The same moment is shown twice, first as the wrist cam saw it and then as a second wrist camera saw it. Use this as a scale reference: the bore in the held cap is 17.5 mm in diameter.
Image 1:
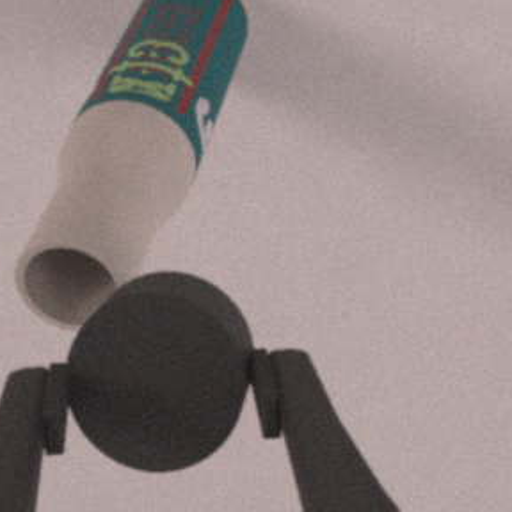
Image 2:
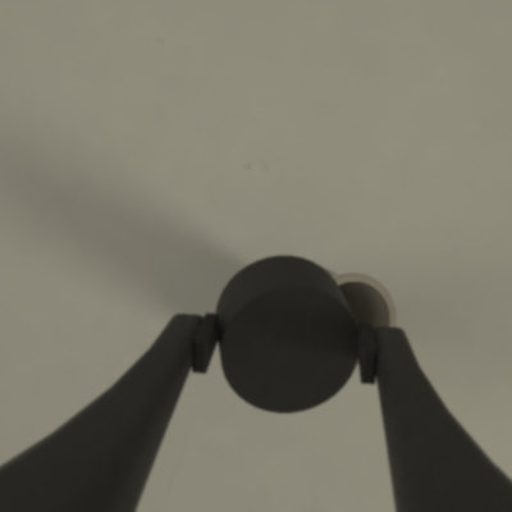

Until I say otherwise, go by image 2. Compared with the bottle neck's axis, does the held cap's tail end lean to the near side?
Yes
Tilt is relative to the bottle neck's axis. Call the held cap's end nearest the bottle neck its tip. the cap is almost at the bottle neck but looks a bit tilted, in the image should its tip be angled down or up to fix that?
its tip should be angled down.
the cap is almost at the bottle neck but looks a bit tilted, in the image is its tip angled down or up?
its tip is angled up.
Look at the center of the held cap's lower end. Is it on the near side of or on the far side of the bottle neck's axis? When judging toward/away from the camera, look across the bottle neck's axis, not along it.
Near side
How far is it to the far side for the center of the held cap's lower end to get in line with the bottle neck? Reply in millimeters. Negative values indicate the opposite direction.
17
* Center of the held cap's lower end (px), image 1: (170, 354)
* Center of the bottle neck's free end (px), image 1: (70, 287)
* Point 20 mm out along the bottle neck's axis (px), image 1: (25, 383)
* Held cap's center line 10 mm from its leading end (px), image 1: (157, 376)
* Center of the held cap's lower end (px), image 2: (280, 315)
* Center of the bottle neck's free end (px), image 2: (355, 318)
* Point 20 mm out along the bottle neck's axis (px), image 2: (393, 320)
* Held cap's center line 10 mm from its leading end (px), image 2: (288, 342)
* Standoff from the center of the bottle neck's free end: 12 mm
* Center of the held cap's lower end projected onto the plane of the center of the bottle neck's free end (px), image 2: (264, 314)
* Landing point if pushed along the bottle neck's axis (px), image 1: (189, 297)
